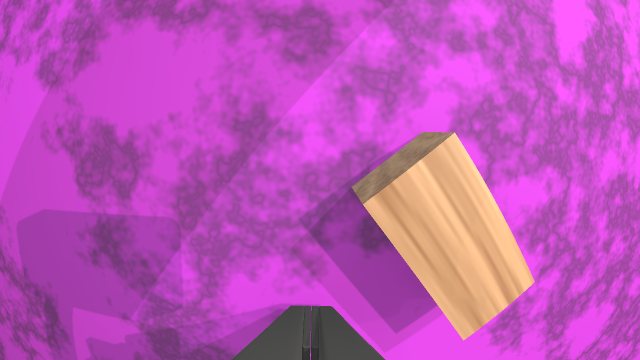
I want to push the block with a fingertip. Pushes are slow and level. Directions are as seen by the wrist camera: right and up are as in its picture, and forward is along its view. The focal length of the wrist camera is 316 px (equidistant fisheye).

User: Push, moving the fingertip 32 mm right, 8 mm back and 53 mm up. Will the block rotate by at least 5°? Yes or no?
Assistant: Yes
